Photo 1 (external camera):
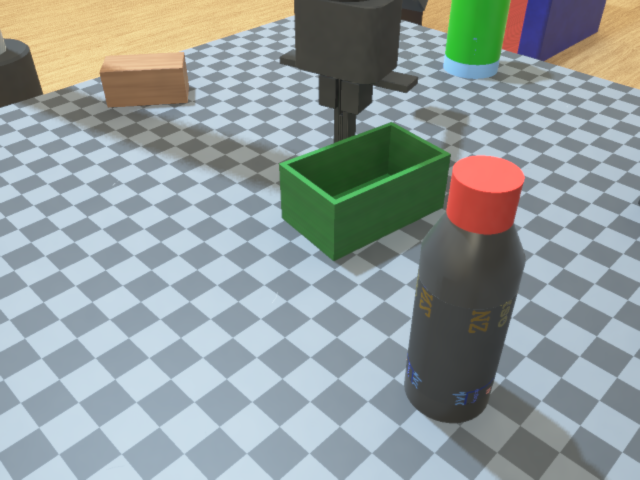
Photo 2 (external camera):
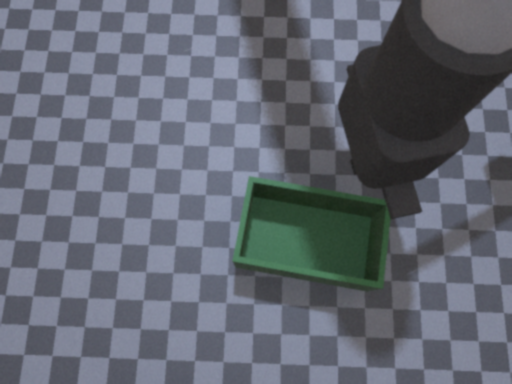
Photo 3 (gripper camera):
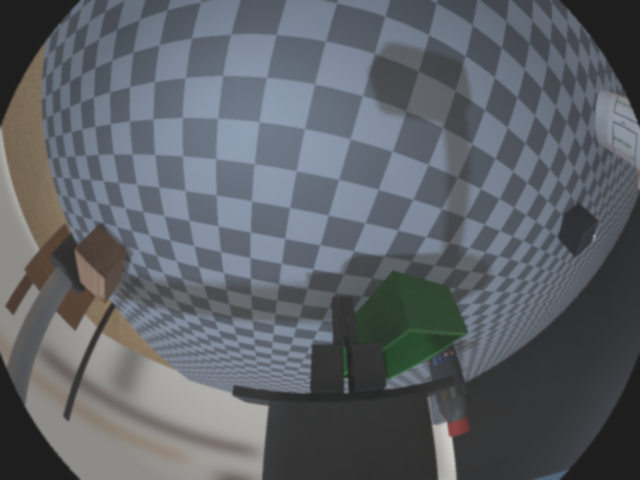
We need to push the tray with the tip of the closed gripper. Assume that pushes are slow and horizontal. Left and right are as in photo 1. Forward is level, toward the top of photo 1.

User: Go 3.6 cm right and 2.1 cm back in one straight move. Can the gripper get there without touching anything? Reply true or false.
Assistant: false
